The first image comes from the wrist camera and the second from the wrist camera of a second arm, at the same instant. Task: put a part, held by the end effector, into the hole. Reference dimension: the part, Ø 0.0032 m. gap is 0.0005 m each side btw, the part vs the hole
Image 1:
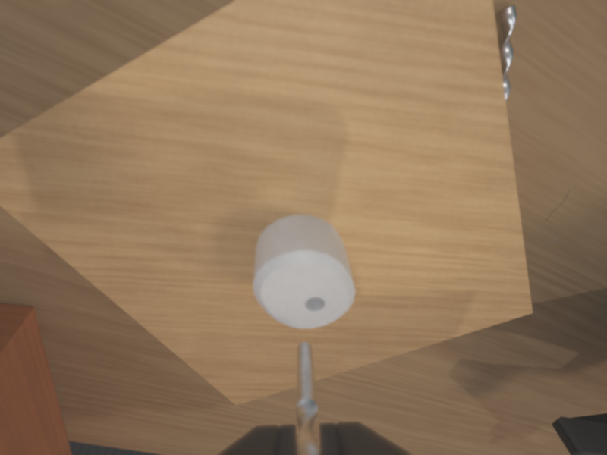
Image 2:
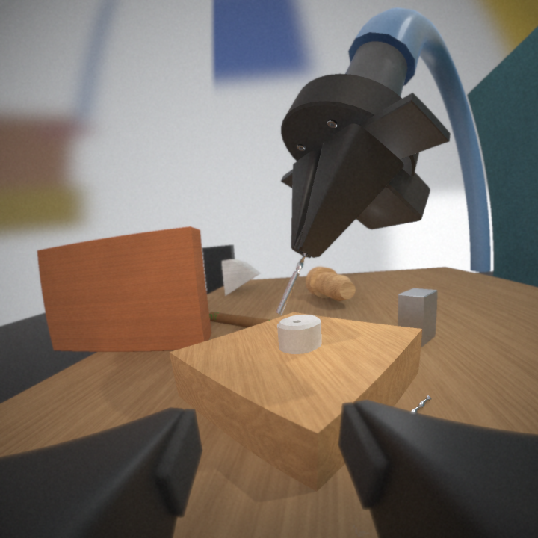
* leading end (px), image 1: (304, 348)
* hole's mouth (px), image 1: (314, 304)
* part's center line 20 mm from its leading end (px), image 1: (306, 403)
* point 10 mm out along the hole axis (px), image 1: (319, 345)
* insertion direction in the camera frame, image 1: [-0.05, -0.59, 0.81]
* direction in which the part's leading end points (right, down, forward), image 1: [-0.01, -0.08, 1.00]
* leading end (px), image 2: (278, 314)
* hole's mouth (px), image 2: (296, 321)
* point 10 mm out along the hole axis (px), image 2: (295, 301)
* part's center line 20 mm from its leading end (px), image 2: (295, 275)
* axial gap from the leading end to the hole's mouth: 0.46 cm
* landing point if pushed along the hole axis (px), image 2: (279, 323)
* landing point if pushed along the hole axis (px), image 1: (303, 330)
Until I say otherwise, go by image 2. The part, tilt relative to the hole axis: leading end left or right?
left
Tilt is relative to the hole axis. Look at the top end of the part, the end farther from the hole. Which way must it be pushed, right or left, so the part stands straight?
Left
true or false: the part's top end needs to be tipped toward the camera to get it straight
true
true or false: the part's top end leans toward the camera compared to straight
false
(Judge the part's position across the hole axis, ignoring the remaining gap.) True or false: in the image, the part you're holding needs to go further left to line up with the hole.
False
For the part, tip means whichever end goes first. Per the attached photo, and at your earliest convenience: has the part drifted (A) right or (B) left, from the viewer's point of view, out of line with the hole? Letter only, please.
B
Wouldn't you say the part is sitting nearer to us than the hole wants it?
Yes
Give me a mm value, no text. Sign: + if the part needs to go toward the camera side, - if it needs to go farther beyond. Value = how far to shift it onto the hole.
-0.8
